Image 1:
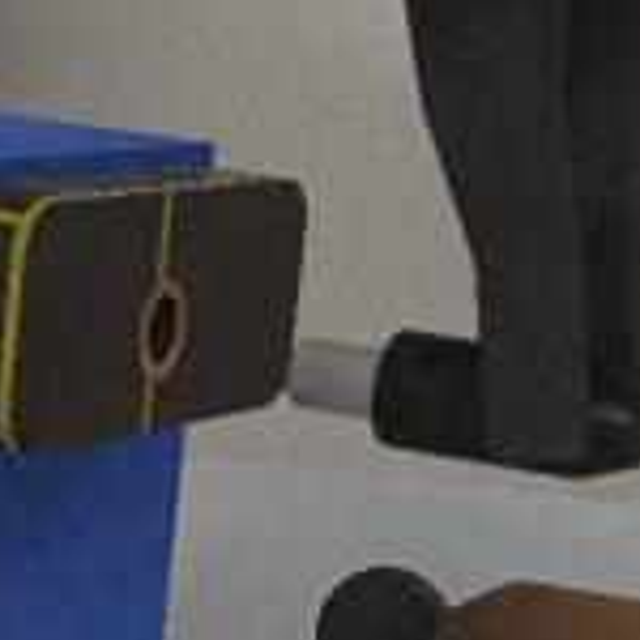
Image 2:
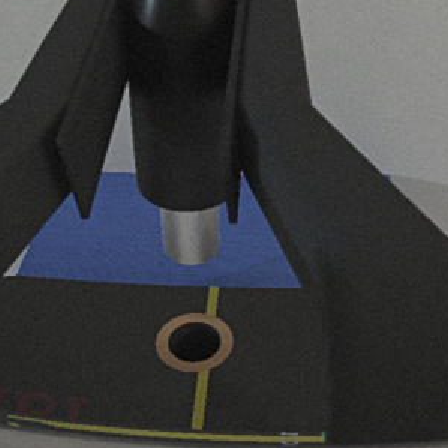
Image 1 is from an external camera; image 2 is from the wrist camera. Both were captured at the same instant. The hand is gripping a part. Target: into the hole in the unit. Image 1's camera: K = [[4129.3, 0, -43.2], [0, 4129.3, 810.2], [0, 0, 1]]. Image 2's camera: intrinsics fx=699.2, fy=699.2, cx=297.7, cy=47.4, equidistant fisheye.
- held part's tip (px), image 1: (294, 370)
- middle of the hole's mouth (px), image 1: (162, 329)
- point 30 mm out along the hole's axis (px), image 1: (383, 363)
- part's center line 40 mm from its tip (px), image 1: (595, 421)
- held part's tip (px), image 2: (192, 251)
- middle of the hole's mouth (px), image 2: (194, 341)
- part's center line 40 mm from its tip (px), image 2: (182, 5)
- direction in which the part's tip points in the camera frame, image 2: [-0.05, 0.89, 0.45]
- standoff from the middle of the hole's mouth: 19.0 mm
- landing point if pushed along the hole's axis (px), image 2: (203, 331)
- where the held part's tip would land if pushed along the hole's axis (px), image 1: (156, 348)

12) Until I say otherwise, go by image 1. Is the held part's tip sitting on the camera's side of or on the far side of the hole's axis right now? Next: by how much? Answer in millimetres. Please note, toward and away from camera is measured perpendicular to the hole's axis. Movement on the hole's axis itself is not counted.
camera's side, 0.9 mm

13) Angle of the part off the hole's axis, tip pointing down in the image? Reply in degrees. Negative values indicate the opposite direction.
-0.5

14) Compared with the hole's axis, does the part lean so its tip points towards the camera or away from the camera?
away

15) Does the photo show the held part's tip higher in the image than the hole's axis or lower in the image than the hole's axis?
lower

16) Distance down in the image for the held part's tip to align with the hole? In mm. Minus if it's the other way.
-2.5

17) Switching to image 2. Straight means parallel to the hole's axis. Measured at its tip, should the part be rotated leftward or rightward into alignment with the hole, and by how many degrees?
Rightward, 3.0°

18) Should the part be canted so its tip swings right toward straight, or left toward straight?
Right

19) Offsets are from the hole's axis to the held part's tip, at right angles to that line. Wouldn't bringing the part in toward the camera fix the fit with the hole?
Yes

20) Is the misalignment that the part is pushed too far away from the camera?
Yes
